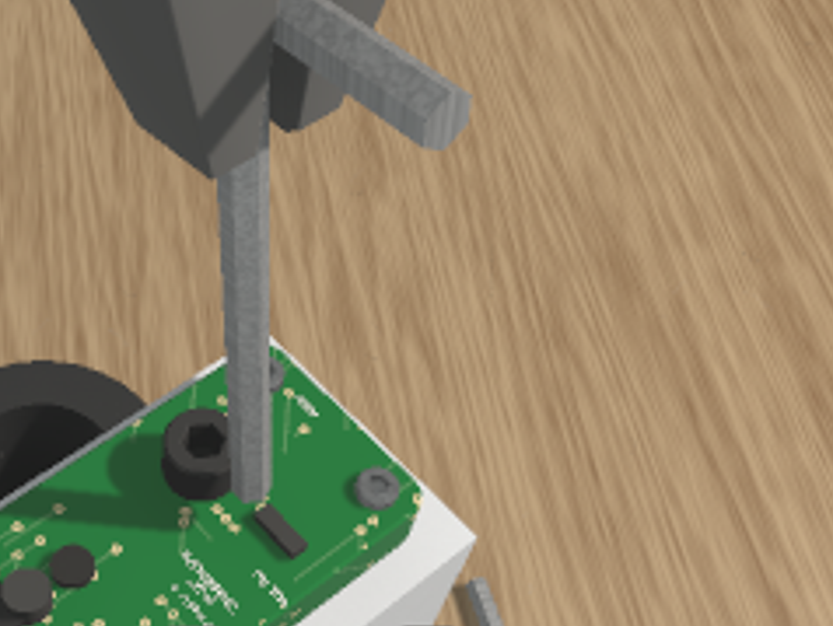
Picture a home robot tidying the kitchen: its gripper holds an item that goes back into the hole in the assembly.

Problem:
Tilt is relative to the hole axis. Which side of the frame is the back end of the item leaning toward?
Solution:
Left
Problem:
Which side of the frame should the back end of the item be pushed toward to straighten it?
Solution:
Right
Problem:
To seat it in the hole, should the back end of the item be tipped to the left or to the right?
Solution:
right
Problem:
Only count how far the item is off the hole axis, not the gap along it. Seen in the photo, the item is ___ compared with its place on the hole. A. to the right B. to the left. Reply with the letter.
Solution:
A
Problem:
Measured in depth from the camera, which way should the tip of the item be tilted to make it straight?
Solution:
Away from the camera
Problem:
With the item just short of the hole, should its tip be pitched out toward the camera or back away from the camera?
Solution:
Back away from the camera
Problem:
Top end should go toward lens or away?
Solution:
toward
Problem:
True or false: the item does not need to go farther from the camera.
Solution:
False
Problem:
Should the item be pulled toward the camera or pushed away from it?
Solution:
pushed
